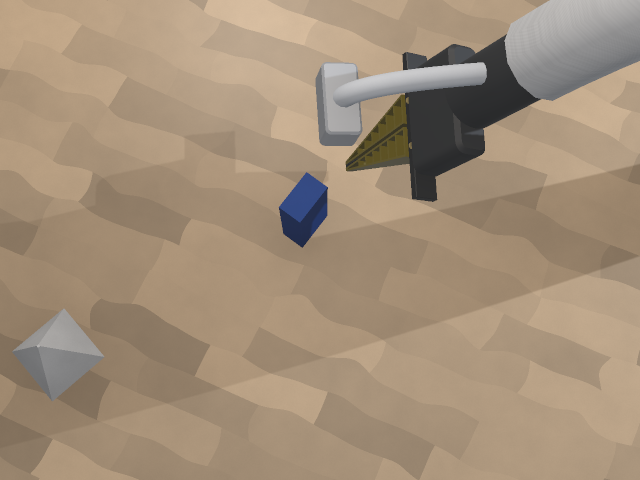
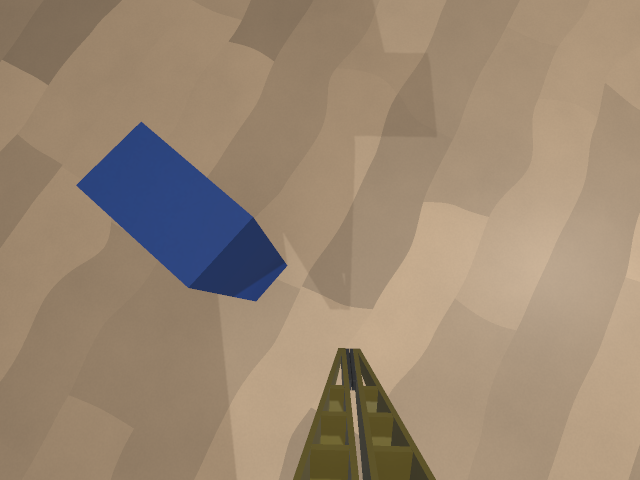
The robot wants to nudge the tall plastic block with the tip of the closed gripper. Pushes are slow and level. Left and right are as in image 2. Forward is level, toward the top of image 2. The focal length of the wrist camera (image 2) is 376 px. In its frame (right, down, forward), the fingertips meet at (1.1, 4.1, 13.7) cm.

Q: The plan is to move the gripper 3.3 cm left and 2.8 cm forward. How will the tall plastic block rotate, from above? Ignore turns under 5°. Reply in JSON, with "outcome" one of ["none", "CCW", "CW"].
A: {"outcome": "none"}

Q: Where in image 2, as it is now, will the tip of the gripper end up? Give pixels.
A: (261, 275)

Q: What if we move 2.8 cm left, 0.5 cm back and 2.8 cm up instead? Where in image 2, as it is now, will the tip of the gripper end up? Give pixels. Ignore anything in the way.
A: (257, 381)
